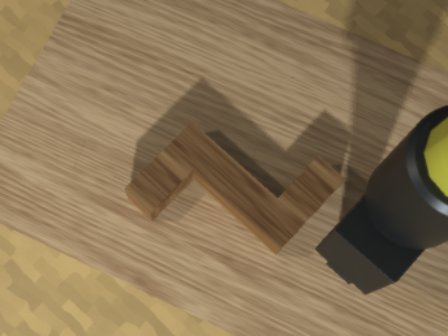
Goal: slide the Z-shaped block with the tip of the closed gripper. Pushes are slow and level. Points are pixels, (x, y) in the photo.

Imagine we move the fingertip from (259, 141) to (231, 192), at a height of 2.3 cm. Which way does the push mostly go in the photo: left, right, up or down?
down

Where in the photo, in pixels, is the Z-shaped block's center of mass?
(234, 188)

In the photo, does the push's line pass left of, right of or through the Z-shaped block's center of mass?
Through it

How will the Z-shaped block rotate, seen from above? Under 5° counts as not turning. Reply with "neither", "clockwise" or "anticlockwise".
neither
